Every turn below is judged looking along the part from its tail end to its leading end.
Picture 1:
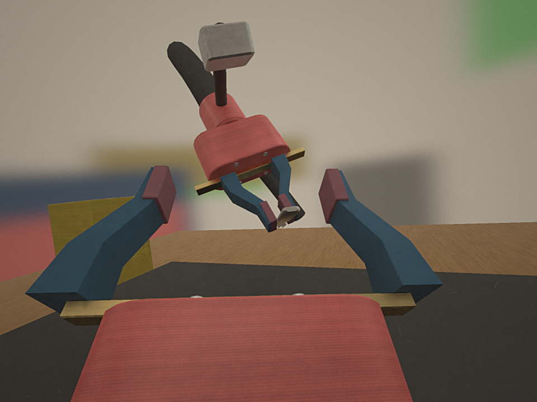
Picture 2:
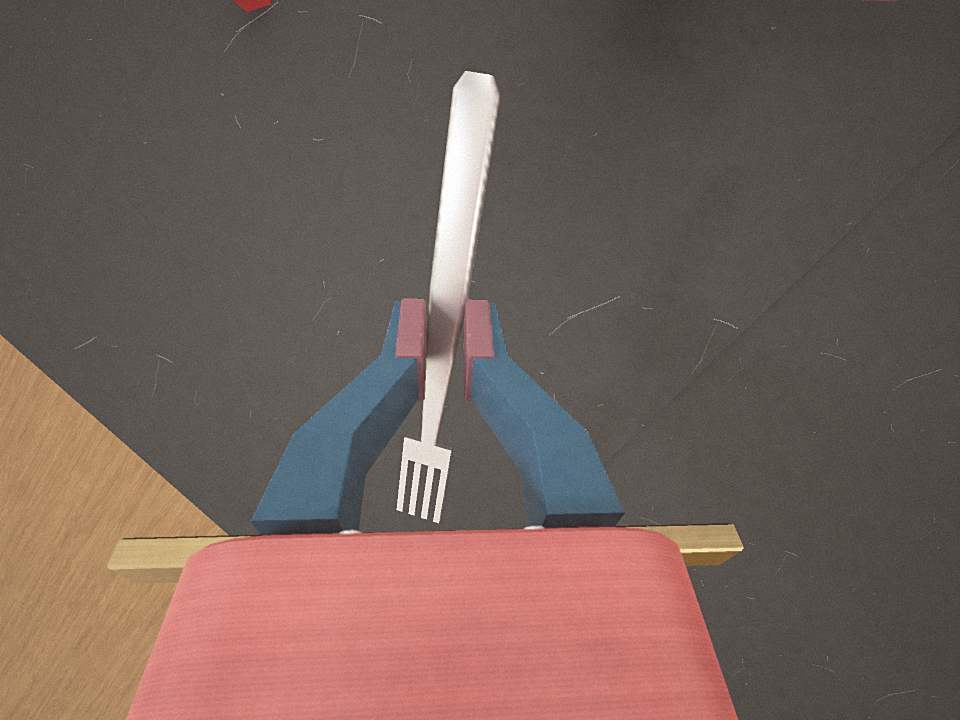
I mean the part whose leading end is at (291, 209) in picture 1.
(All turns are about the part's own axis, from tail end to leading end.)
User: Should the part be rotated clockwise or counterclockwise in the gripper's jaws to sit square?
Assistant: clockwise
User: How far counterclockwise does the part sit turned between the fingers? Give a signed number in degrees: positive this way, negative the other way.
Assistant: 18
